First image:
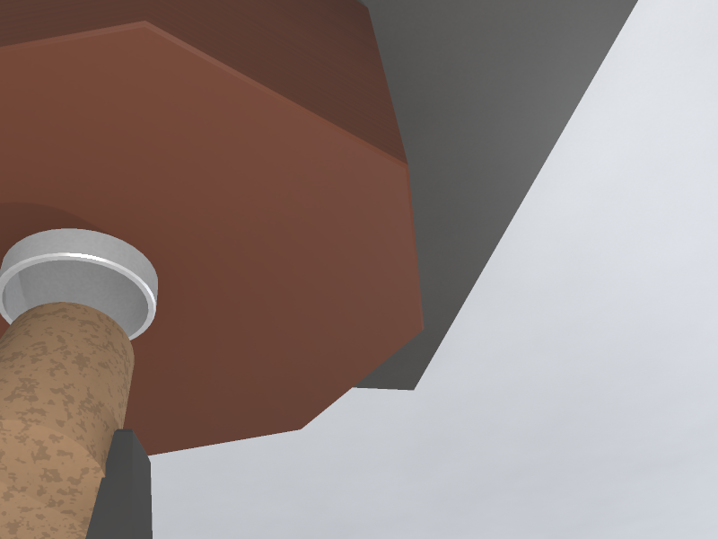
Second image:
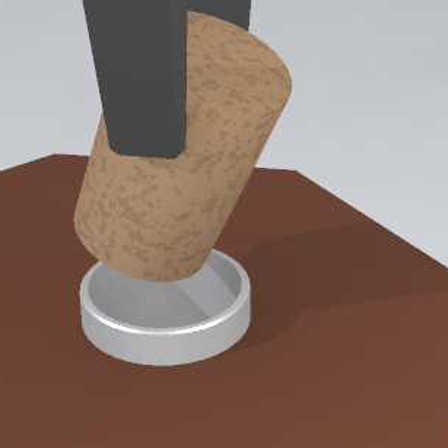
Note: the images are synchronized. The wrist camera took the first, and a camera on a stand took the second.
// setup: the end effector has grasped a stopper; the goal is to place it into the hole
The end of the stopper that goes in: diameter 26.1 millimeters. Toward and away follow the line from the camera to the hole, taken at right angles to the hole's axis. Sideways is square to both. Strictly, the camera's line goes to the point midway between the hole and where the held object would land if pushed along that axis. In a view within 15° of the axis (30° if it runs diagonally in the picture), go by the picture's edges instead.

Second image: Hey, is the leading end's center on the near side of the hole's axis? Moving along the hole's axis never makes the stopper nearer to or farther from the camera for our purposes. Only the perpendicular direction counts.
No
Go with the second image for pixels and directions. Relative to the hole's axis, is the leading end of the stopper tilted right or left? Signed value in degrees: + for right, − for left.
-19
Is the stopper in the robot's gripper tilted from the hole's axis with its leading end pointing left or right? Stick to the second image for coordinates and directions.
Left
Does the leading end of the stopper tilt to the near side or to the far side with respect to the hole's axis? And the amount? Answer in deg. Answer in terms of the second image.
Far side, 9°
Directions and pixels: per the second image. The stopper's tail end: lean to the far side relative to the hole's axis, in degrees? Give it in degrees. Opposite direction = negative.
-9
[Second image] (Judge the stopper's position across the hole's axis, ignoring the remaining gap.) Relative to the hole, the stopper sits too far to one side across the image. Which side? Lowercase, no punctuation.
left
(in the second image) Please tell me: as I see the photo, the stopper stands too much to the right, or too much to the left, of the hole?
Too much to the left
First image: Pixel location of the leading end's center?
(69, 356)
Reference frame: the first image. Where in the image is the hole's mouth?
(77, 306)
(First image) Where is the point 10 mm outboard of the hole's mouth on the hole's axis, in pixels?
(69, 348)
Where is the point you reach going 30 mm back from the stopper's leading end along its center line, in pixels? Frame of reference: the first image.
(24, 464)
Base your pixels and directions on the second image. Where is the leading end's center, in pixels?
(141, 234)
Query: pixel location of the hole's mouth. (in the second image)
(164, 284)
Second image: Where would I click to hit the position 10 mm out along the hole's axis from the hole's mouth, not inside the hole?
(162, 235)
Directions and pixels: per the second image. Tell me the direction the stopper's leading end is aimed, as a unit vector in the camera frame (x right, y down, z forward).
[-0.27, 0.69, 0.67]
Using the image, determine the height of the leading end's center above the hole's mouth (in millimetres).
8.5 mm
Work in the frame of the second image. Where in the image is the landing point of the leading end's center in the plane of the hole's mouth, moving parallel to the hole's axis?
(143, 275)
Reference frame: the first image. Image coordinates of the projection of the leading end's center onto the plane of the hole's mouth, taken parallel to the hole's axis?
(75, 321)
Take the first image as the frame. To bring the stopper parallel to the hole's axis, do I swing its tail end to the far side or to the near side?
Far side
